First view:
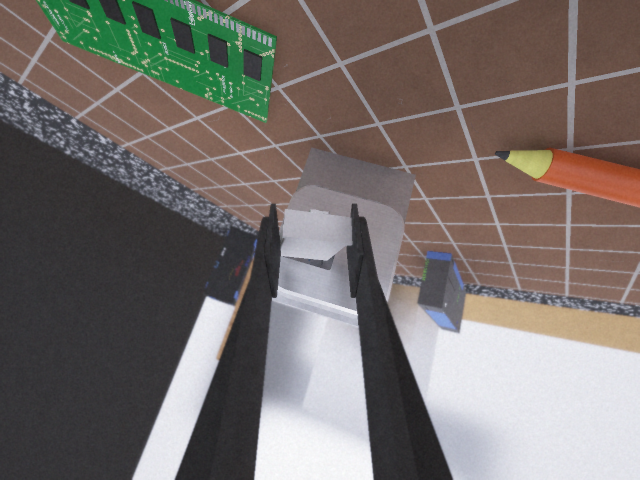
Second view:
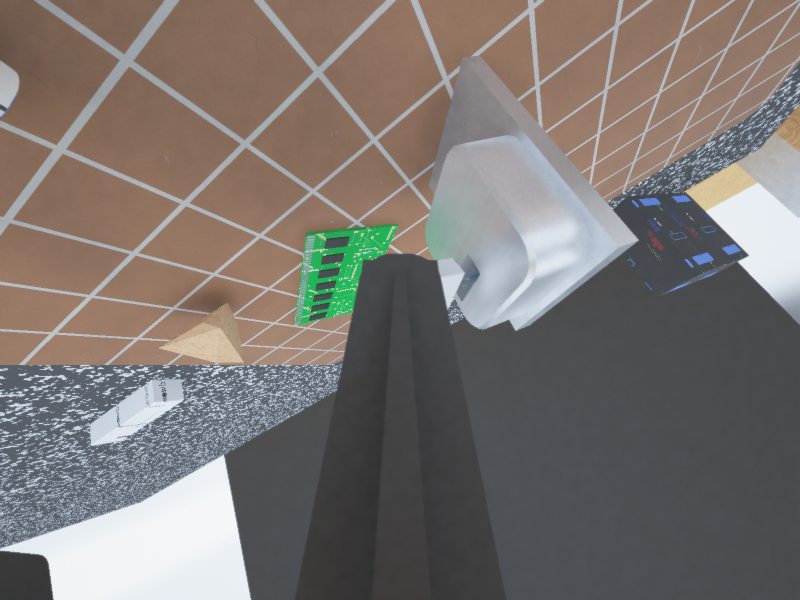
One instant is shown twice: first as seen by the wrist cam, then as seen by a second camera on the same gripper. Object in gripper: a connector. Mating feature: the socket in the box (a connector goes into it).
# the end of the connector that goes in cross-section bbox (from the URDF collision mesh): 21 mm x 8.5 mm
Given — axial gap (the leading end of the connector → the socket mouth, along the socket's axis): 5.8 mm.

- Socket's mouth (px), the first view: (308, 253)

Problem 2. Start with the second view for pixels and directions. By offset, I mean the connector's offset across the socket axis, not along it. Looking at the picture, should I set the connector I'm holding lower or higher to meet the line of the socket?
higher

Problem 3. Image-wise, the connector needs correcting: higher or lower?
Higher
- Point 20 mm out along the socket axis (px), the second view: (415, 295)
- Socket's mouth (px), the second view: (464, 279)
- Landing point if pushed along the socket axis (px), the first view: (304, 251)
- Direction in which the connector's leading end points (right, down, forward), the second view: [0.87, -0.19, 0.45]
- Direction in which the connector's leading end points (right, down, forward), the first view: [-0.20, 0.26, 0.95]
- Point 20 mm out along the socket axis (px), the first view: (307, 239)
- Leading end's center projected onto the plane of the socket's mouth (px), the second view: (462, 281)
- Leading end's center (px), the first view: (303, 248)

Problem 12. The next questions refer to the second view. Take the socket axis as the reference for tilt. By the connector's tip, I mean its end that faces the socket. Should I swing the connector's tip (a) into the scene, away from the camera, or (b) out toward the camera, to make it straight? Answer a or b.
b

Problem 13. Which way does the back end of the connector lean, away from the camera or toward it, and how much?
Toward the camera, 11 degrees.

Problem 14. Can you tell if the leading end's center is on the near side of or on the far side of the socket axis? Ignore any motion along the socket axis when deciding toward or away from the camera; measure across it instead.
Far side

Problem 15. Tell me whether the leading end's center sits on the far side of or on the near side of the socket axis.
Far side
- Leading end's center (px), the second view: (449, 286)

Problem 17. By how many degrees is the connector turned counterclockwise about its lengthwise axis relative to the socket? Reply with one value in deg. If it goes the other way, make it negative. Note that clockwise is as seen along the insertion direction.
14

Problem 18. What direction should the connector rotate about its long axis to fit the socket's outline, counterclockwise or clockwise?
Clockwise
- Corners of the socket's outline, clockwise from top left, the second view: (468, 252), (480, 274), (461, 302), (451, 283)
